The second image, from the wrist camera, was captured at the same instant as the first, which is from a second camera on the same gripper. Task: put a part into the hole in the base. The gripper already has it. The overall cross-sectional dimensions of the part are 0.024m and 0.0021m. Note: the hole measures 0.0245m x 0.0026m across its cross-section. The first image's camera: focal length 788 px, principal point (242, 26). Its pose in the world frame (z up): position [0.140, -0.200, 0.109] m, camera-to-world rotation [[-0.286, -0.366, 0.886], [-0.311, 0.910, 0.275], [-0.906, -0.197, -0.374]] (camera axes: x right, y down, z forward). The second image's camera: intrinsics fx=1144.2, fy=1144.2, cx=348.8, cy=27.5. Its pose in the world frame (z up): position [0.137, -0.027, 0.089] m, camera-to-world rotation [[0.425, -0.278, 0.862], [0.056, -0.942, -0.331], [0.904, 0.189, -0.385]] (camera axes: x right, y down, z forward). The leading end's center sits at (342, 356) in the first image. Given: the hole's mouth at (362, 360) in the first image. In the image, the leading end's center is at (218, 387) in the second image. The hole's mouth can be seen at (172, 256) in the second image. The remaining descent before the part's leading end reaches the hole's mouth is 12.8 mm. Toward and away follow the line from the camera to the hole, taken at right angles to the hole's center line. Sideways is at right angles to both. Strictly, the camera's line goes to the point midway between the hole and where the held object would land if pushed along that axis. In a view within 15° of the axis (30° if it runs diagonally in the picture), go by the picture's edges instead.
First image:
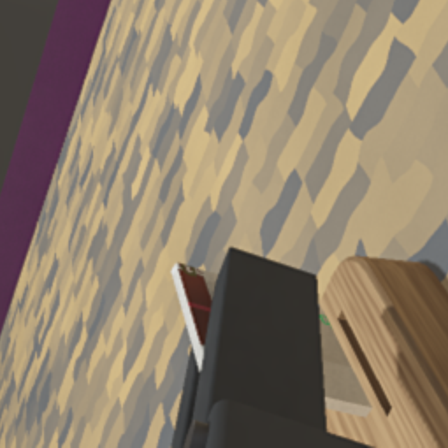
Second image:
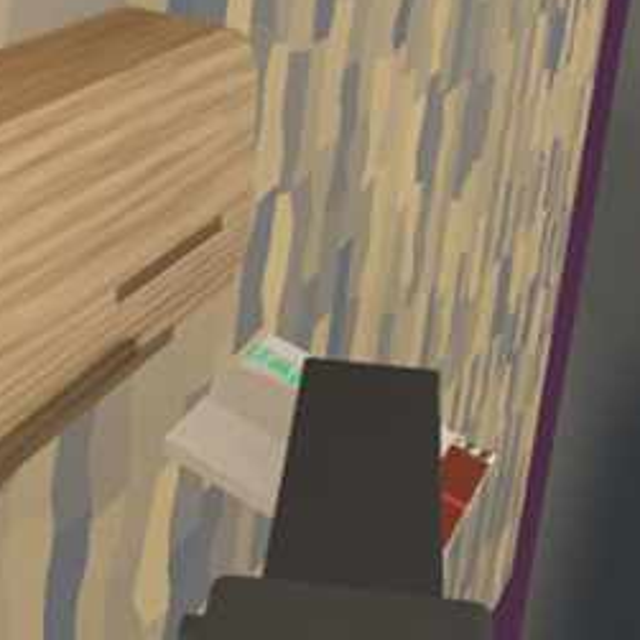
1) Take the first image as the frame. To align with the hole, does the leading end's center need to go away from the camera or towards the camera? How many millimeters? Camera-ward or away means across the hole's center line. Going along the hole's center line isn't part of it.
13.2 mm away
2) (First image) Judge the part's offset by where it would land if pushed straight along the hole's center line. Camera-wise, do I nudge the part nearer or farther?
farther
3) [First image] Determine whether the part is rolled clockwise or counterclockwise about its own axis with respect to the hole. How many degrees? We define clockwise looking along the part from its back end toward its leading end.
1.4 degrees counterclockwise
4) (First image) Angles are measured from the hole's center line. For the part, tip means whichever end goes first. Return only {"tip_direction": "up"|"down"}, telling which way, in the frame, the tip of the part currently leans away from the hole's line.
{"tip_direction": "down"}
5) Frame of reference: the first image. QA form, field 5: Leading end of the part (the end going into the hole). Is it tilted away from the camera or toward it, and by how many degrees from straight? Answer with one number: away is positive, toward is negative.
8.0°
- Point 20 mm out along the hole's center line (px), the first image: (272, 355)
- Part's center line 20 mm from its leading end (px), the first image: (249, 332)
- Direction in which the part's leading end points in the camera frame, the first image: [0.82, 0.38, 0.42]
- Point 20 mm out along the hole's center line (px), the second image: (311, 300)
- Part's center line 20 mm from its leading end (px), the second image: (364, 470)
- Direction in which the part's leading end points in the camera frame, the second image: [-0.87, -0.38, 0.31]
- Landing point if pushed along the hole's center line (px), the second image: (129, 355)
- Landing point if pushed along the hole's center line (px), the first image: (402, 359)
